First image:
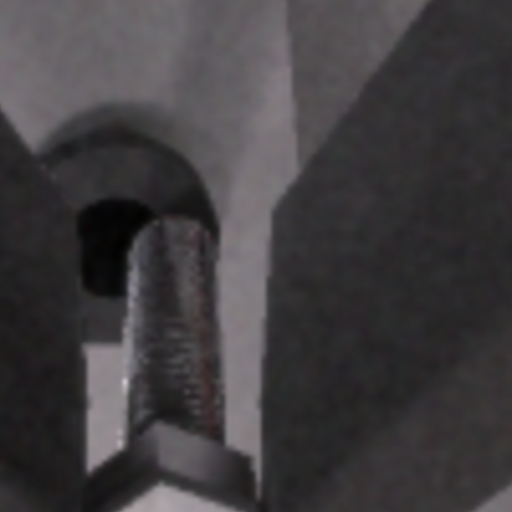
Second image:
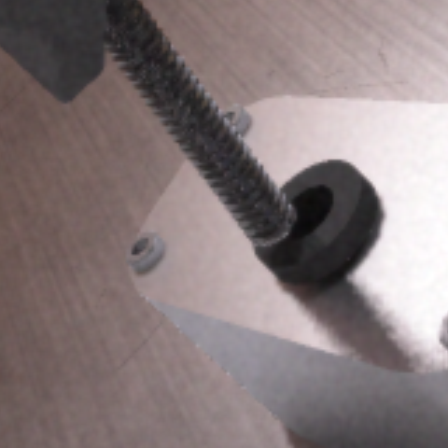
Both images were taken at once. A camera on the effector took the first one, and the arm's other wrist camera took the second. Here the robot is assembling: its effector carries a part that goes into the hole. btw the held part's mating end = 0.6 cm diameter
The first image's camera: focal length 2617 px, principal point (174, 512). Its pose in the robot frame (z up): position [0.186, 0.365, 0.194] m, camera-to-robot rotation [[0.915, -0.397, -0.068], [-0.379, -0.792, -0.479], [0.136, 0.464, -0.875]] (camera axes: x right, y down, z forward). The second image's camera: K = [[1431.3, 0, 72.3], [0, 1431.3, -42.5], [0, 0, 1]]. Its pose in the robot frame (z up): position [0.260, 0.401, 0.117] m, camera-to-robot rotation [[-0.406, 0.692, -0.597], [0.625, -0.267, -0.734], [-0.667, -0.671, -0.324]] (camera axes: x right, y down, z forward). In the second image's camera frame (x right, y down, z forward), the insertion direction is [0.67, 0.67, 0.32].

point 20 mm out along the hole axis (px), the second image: (186, 92)
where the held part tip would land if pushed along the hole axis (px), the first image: (169, 245)
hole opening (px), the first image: (114, 248)
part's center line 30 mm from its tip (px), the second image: (115, 15)

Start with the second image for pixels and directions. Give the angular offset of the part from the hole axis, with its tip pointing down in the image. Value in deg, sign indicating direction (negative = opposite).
+8

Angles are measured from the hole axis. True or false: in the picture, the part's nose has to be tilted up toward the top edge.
True
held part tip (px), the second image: (274, 228)
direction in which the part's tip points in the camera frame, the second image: [0.57, 0.76, 0.30]
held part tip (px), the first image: (173, 256)
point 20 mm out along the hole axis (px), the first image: (153, 373)
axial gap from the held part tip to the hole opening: 2.0 mm
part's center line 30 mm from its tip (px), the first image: (173, 452)
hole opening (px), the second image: (306, 212)

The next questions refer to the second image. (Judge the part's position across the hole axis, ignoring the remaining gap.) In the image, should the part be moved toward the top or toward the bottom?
Top

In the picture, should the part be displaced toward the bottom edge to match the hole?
No
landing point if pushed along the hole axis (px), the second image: (286, 239)

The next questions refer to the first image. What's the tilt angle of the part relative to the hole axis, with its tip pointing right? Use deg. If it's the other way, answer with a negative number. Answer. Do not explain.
+7

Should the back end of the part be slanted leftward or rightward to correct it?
It should be slanted rightward.
